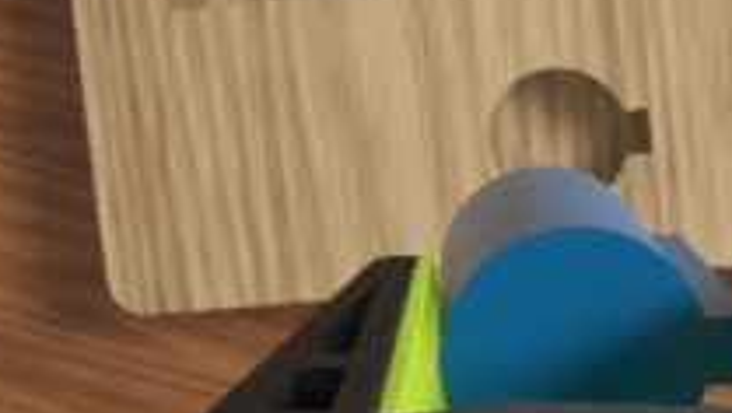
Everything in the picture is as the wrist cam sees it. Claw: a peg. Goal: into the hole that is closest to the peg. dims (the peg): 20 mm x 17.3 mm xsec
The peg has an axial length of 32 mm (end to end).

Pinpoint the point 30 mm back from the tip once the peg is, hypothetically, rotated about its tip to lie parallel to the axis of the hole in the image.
[532, 356]

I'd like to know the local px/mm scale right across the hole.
7.7

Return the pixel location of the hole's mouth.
[557, 139]

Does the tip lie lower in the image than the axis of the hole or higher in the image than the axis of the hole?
Lower

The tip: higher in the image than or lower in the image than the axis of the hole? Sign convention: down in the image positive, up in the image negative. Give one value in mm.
+2.6

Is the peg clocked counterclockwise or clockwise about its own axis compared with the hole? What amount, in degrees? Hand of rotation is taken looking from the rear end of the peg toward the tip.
Clockwise, 2 deg

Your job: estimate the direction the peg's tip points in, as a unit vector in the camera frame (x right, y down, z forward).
[-0.05, -0.18, 0.98]

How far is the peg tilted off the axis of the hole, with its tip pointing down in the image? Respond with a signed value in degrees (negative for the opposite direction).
+1

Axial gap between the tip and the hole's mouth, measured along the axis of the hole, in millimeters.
Hard to tell when looking along the axis: probably 70 to 92 mm. A look from the side would settle it.

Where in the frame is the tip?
[544, 268]

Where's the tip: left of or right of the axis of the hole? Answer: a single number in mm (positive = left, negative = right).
-0.1

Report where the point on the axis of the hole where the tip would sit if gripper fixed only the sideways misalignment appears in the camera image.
[542, 238]

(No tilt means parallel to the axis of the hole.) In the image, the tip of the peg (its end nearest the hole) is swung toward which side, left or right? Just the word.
left

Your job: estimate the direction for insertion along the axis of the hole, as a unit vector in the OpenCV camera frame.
[0.04, -0.19, 0.98]
